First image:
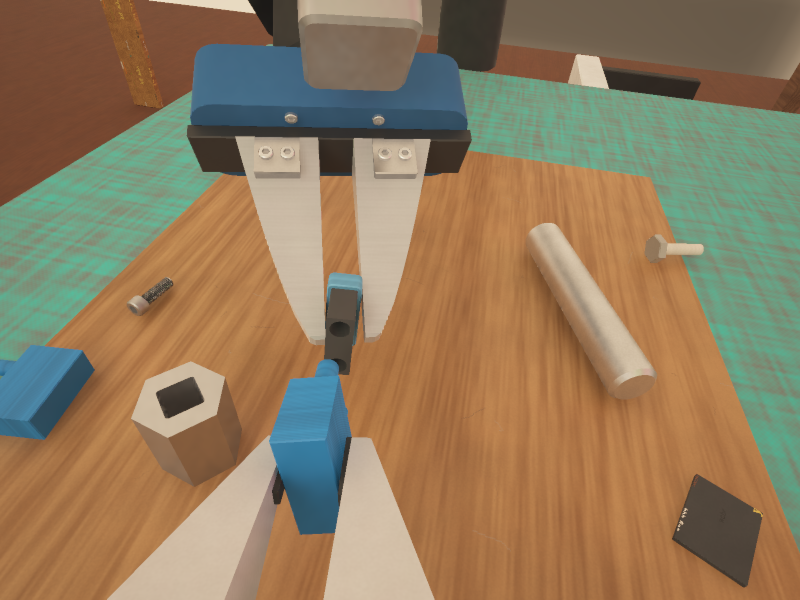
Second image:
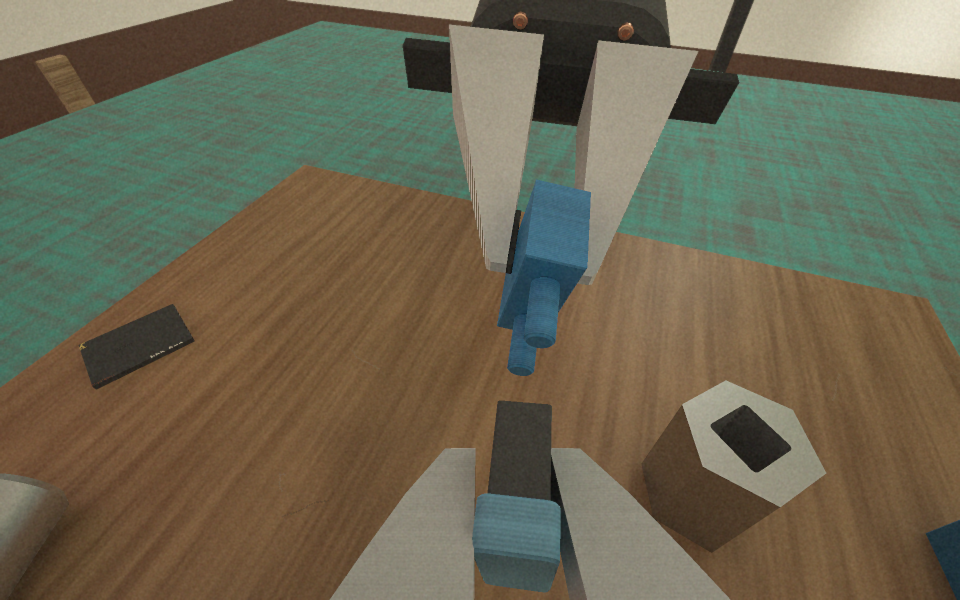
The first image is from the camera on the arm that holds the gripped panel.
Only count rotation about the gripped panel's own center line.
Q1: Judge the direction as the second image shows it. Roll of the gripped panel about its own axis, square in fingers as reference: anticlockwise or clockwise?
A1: clockwise

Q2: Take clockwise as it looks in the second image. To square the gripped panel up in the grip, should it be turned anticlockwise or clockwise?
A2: anticlockwise

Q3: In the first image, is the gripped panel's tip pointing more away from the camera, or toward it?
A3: away
